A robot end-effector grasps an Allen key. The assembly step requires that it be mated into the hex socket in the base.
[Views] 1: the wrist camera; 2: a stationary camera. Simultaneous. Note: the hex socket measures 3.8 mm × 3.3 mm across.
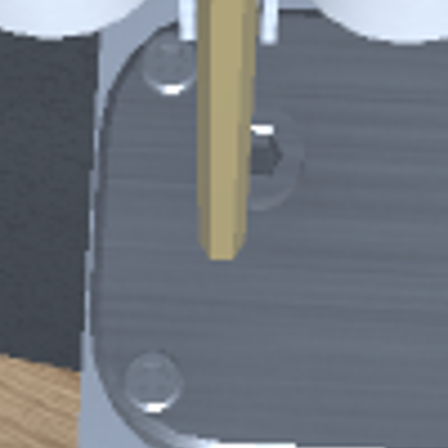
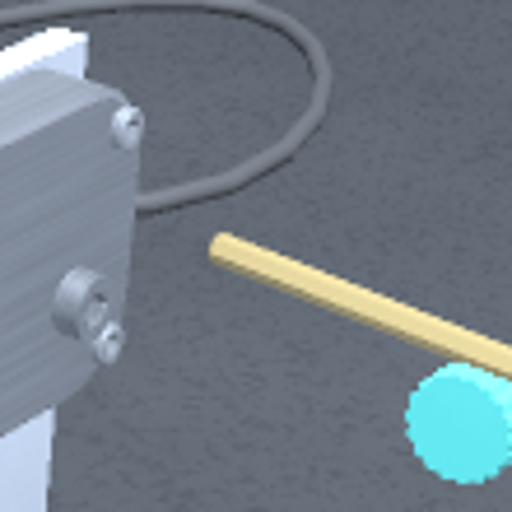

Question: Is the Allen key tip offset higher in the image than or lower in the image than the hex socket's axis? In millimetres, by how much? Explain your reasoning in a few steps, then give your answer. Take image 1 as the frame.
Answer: Leading end at [221, 240], hex socket at [257, 151]
Gap along the axis ≈ 12.3 mm
Pushed straight in, it lands at [221, 279]
Its miss has a component of 128.6 px toward the bottom of the picture
Scale that way ≈ 12.69 px/mm
Offset = 128.6 / 12.69 = 10.1 mm
So: 10.1 mm lower
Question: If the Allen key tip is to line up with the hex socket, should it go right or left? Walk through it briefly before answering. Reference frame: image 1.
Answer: Leading end at [221, 240], hex socket at [257, 151]
Gap along the axis ≈ 12.3 mm
Pushed straight in, it lands at [221, 279]
Its miss has a component of 36.1 px left
Scale that way ≈ 12.79 px/mm
Offset = 36.1 / 12.79 = 2.8 mm
So: Right
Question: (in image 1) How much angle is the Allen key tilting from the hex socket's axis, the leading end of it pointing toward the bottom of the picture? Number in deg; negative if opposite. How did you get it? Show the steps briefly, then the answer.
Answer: Leading end at [221, 240]
30 mm back along its center line: [225, 79]
If it were straight, that would be at [223, 115]
The difference has a component of 36.7 px toward the top of the picture
At about 16.74 px/mm, that's 36.7 / 16.74 = 2.2 mm
Its rear end leans asin(2.2 / 30) = 4° that way, so its leading end points toward the bottom of the picture
So: 4
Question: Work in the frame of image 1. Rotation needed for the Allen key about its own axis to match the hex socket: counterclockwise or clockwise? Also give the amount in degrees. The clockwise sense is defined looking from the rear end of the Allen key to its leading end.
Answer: 2° clockwise
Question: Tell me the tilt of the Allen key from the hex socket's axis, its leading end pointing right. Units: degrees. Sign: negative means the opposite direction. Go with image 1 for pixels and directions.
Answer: 0
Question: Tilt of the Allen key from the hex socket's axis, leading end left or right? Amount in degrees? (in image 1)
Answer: 0°
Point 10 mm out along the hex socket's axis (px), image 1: [259, 112]
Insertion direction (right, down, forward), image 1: [0.01, 0.03, 1.00]
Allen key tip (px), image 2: [215, 246]
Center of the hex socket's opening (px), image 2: [96, 309]
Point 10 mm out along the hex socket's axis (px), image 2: [176, 335]
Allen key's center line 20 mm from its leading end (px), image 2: [380, 313]
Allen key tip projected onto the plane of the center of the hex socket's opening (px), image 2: [116, 214]
